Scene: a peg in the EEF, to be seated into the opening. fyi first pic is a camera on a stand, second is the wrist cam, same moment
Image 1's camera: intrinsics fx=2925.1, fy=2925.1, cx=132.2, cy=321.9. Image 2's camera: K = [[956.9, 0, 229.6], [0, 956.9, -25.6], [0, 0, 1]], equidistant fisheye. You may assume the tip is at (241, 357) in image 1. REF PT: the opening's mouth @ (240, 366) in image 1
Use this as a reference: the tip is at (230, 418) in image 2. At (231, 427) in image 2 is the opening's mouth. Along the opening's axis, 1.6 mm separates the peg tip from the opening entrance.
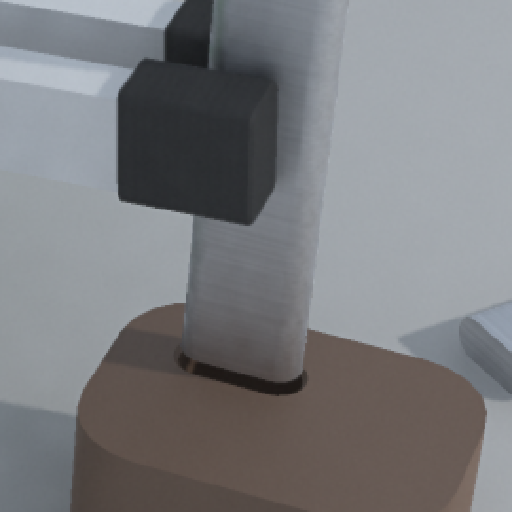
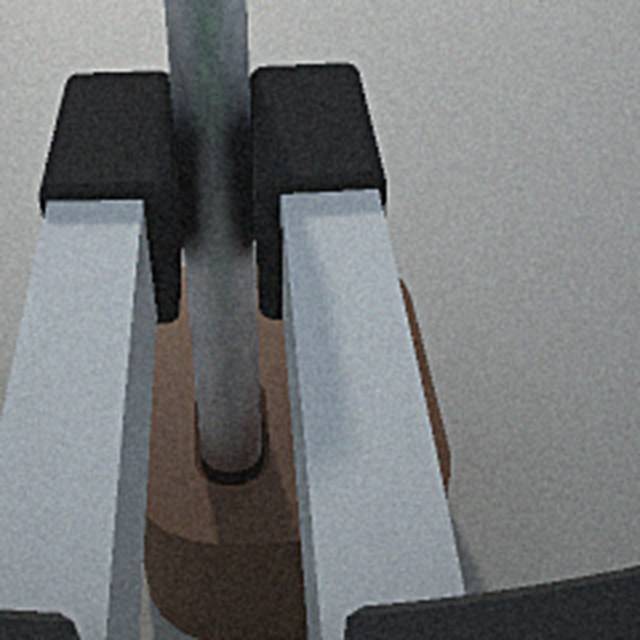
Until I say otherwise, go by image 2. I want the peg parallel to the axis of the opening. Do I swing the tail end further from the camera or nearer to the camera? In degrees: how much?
0 deg
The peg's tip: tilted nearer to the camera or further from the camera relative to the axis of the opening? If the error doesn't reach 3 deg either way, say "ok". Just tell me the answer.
ok
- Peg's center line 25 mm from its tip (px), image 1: (258, 204)
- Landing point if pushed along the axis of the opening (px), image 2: (231, 427)
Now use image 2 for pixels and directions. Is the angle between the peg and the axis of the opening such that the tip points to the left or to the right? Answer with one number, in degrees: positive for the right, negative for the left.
0
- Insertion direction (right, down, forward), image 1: [-0.06, 0.81, 0.59]
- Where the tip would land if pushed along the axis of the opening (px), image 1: (240, 366)
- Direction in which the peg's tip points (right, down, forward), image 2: [0.04, 0.93, 0.36]
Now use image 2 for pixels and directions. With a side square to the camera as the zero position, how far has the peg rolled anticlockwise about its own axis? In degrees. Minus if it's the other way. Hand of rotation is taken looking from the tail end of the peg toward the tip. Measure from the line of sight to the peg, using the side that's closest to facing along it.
-2
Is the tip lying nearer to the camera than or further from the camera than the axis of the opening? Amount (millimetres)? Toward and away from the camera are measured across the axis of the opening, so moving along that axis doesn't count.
0.0 mm
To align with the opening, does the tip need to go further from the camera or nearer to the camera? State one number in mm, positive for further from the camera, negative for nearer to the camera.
0.0
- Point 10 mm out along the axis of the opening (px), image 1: (247, 307)
